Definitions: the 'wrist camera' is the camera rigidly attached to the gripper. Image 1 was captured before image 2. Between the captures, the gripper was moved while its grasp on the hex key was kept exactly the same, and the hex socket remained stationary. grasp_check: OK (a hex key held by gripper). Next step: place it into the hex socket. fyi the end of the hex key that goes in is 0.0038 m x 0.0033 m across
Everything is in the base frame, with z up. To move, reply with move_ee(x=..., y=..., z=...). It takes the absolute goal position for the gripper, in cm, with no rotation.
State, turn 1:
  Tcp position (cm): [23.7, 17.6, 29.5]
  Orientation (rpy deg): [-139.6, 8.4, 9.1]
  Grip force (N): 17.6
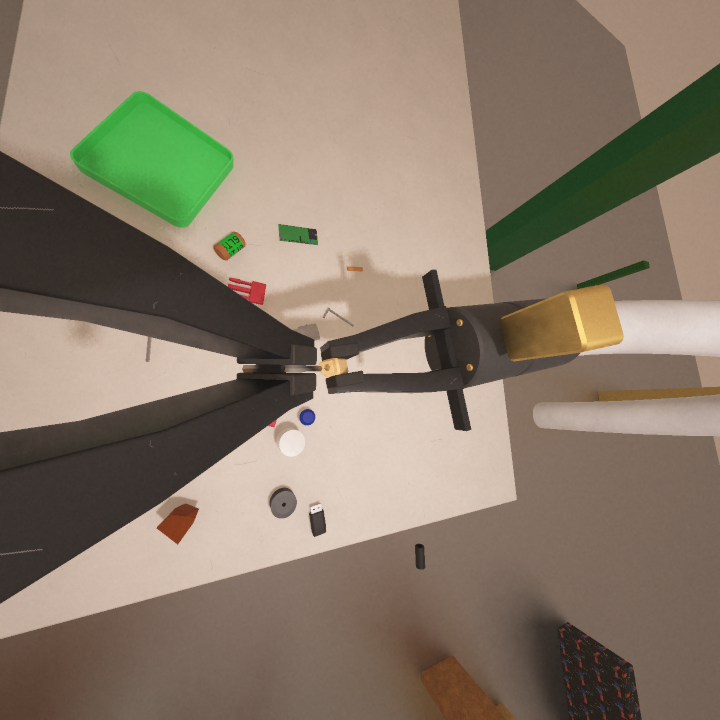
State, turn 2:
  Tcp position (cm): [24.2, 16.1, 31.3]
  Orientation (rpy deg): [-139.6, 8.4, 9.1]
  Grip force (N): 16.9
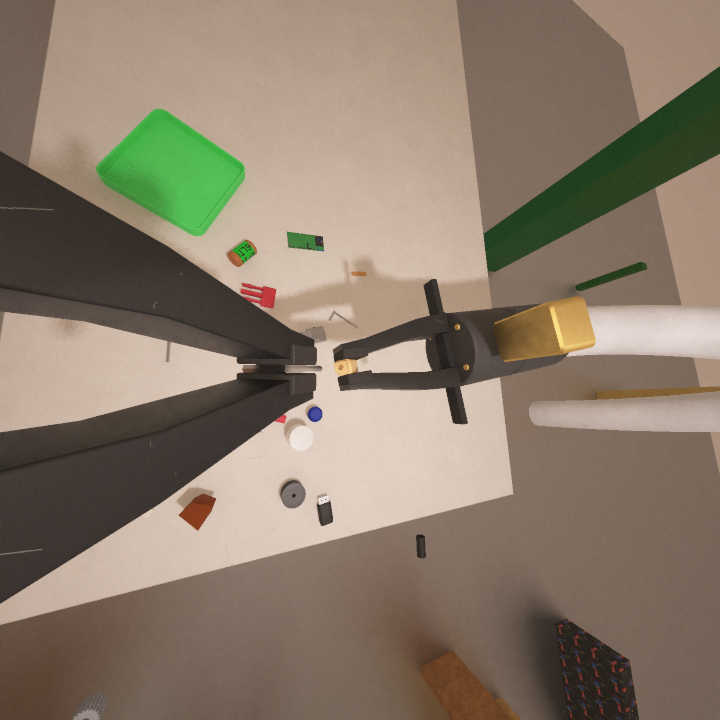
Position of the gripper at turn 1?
[23.7, 17.6, 29.5]
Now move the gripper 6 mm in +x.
move_ee(x=24.8, y=16.1, z=31.3)
